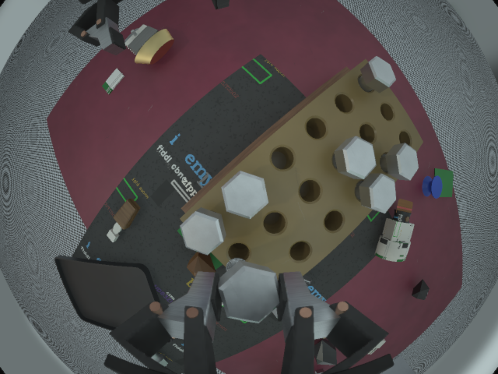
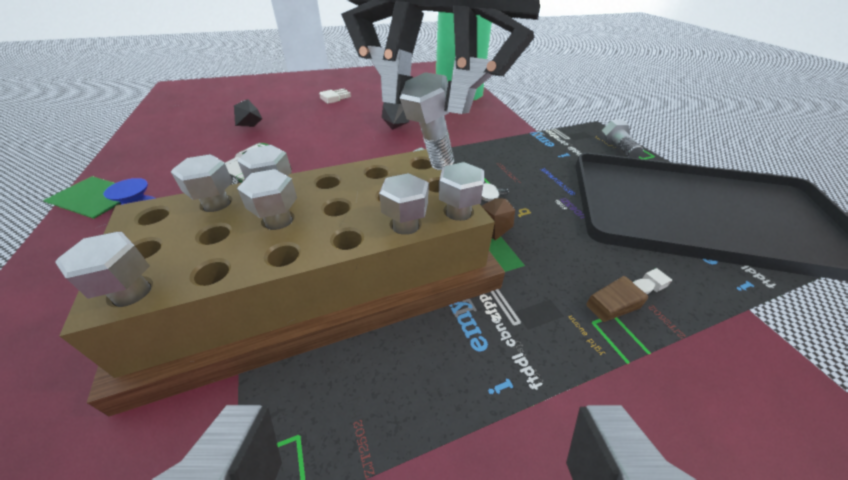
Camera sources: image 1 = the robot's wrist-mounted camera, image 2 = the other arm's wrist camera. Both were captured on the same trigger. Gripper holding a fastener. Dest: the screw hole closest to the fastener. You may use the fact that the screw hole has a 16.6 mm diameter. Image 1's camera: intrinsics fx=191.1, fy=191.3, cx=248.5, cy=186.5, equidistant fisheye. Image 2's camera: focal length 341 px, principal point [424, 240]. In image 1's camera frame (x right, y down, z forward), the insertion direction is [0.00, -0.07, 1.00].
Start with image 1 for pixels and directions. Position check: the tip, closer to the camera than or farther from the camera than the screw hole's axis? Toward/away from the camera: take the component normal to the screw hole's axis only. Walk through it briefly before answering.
Image 1: tip at [236, 268], screw hole at [238, 253]
Image 2: tip at [442, 162], screw hole at [438, 184]
Let g be the gap along the axis, d the offset away from image 1's camera, and s the offset to the right in image 1
s ≈ 0.1 mm
In image 1 it looks 10.7 mm out along the axis: 0.4 g + 0.91 d = 10.7
In image 2 it looks 15.0 mm out along the axis: 0.83 g + 0.5 d + 0.23 s = 15.0
Solving: g = 14.9 mm, d = 5.2 mm
Final answer: Farther
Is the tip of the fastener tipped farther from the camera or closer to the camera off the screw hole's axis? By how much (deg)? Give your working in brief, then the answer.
Tip at [236, 268]
50 mm back along its center line: [249, 292]
If it were straight, that would be at [231, 315]
The difference has a component of 22.3 px closer to the camera
At about 1.61 px/mm, that's 22.3 / 1.61 = 13.9 mm
Its rear end leans asin(13.9 / 50) = 16° that way, so its tip points farther from the camera
Final answer: 16 deg farther
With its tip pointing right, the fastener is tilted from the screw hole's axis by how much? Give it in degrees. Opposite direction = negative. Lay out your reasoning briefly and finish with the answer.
Tip at [236, 268]
50 mm back along its center line: [249, 292]
If it were straight, that would be at [231, 315]
The difference has a component of 15.0 px right
At about 2.2 px/mm, that's 15.0 / 2.2 = 6.8 mm
Its rear end leans asin(6.8 / 50) = 8° that way, so its tip points left
Final answer: -8
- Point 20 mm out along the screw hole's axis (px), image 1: [237, 265]
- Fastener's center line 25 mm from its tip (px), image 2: [434, 132]
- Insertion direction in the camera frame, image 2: [-0.01, 0.73, 0.68]
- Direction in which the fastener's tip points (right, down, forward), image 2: [0.24, 0.58, 0.78]
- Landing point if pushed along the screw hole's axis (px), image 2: [441, 181]
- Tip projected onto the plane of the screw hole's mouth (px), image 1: [238, 259]
